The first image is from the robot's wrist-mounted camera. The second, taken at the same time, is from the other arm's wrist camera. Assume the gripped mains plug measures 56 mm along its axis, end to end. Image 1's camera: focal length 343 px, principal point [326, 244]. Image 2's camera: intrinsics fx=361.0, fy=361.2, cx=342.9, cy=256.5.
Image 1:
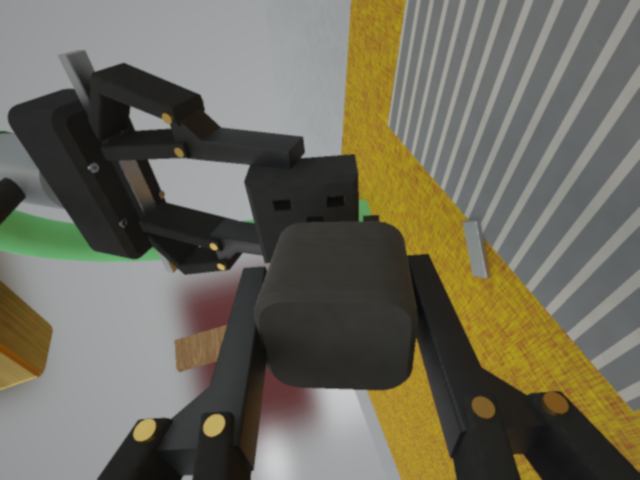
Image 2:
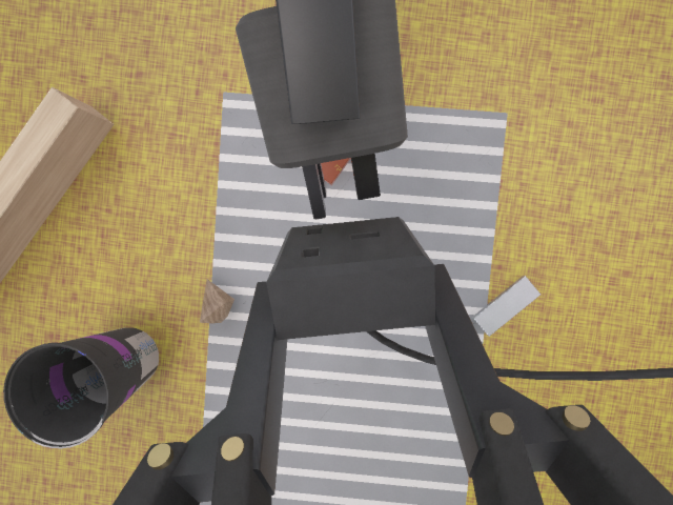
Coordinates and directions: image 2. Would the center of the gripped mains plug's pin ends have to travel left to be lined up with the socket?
Yes
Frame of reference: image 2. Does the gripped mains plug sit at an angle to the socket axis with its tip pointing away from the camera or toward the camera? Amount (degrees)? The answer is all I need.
5.2 degrees away
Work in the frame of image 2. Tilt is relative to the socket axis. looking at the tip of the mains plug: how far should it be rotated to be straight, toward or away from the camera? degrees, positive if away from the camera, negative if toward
-5.2°
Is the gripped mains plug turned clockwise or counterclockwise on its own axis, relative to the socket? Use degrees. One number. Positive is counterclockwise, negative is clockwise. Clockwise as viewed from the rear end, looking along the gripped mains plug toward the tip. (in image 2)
0.0
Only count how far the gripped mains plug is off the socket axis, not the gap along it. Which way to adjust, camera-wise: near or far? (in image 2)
Near.
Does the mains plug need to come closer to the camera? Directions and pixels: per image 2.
Yes.
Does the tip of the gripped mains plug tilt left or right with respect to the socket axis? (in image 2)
Right
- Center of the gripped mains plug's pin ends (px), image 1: [344, 239]
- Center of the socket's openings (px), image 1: [311, 222]
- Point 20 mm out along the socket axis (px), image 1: [310, 252]
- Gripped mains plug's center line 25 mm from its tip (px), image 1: [341, 278]
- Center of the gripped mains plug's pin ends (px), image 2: [347, 200]
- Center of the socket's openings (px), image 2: [341, 237]
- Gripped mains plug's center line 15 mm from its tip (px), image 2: [340, 158]
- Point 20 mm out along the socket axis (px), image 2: [335, 175]
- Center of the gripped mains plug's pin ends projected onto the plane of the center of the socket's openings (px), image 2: [349, 225]
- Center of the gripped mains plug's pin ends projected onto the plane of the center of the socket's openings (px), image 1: [343, 226]
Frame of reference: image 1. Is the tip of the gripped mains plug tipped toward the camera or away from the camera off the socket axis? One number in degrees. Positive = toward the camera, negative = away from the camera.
-4.1
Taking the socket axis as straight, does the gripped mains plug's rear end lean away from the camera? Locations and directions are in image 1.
No
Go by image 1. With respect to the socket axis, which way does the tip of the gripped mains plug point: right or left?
Right
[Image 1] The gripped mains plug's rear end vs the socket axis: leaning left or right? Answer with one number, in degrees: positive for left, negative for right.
5.4
